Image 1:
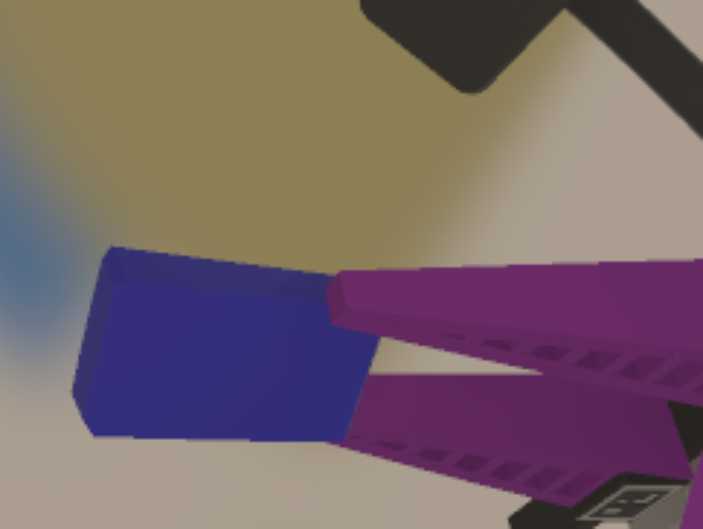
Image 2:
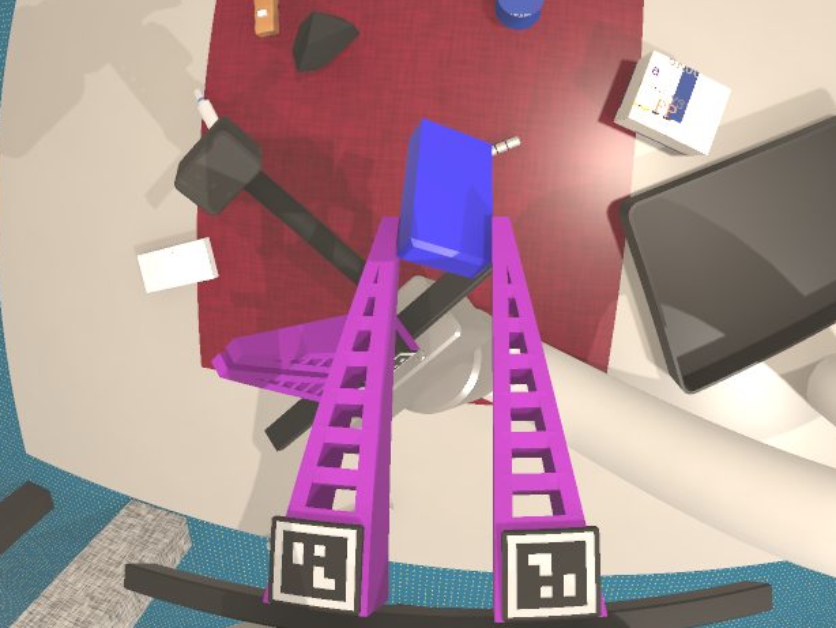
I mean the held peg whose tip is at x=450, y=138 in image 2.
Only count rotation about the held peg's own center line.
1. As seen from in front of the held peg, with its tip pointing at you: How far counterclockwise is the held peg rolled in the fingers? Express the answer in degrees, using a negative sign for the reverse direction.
29
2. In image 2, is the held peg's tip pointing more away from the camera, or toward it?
away
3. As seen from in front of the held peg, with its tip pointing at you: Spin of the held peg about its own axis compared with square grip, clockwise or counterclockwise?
counterclockwise
